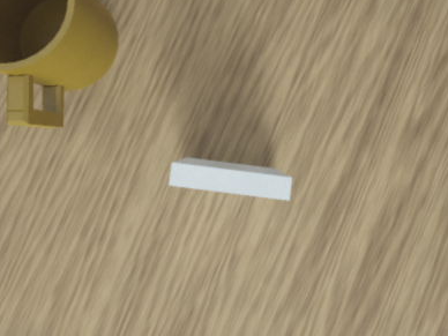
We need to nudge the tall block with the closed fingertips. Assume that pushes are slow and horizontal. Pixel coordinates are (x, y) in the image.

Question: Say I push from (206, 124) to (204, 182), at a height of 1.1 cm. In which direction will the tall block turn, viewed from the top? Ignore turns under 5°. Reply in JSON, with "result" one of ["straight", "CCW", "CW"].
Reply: {"result": "CCW"}
